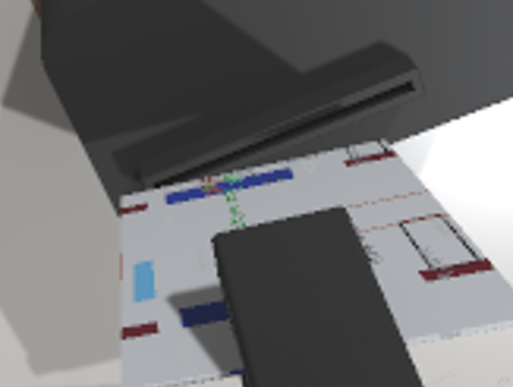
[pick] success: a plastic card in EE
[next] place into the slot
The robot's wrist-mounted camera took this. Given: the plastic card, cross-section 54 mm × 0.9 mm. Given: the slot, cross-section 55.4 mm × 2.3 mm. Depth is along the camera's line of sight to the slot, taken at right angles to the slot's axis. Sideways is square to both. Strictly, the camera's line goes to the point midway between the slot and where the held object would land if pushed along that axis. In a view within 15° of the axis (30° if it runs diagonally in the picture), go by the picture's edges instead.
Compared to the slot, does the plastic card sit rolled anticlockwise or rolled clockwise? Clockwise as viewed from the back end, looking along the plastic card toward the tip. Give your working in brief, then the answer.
Across its tip, its midline runs from (127, 197) to (377, 142)
Matched to the slot, that would run from (134, 216) to (372, 121)
So it's rolled about 11° clockwise
Answer: clockwise
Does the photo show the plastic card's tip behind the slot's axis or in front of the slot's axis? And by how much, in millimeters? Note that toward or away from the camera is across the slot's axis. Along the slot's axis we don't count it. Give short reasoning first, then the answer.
Tip at (249, 170), slot at (279, 139)
Gap along the axis ≈ 5.9 mm
Pushed straight in, it lands at (244, 157)
Its miss has a component of 4.3 px away from the viewer
Scale that way ≈ 4.11 px/mm
Offset = 4.3 / 4.11 = 1.0 mm
Answer: behind, 1.0 mm
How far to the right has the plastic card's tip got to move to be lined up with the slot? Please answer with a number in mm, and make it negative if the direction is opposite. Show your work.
Tip at (249, 170), slot at (279, 139)
Gap along the axis ≈ 5.9 mm
Pushed straight in, it lands at (244, 157)
Its miss has a component of 38.4 px to the left
Scale that way ≈ 4.95 px/mm
Offset = 38.4 / 4.95 = 7.8 mm
Answer: 7.8
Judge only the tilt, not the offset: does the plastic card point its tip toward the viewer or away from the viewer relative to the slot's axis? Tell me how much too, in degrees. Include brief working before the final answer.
Tip at (249, 170)
20 mm back along its center line: (261, 201)
If it were straight, that would be at (267, 221)
The difference has a component of 19.4 px toward the viewer
At about 4.39 px/mm, that's 19.4 / 4.39 = 4.4 mm
Its back end leans asin(4.4 / 20) = 13° that way, so its tip points away from the viewer
Answer: away, 13°
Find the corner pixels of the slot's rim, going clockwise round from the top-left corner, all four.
(153, 184), (410, 81), (413, 90), (157, 192)
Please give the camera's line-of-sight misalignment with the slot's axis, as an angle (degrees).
30°
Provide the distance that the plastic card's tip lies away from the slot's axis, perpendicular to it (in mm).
7.8 mm
